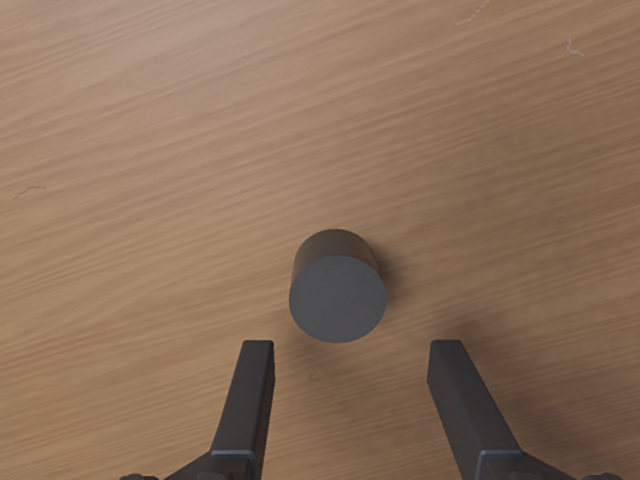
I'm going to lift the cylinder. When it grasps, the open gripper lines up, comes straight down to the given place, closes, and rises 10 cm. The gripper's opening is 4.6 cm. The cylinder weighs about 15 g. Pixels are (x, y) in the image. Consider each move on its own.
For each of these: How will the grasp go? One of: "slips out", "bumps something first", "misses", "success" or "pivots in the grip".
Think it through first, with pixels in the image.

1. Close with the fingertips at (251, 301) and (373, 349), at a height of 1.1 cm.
Way in: clear.
The fingers overlap it by 1.4 cm from their tips.
They meet a corner or a slope.
That's too steep for friction to hold.
Answer: slips out

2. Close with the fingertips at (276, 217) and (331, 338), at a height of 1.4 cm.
Way in: clear.
The fingers overlap it by 1.1 cm from their tips.
Width at the pads: 2.8 cm
Once gripped, the pads press on it about 10° from head-on.
Weight: about 15 g
Center of mass: (336, 283), 0.9 cm horizontally from the middle of where it's gripped
The pads can hold that.
Answer: success

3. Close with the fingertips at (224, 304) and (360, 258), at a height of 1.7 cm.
Way in: a finger hits the cylinder at (362, 261).
Answer: bumps something first

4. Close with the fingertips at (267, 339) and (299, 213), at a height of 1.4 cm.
Way in: clear.
The fingers overlap it by 1.1 cm from their tips.
They meet a corner or a slope.
That's too steep for friction to hold.
Answer: slips out

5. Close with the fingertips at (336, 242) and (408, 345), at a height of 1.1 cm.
Way in: a finger hits the cylinder at (317, 269).
Answer: bumps something first
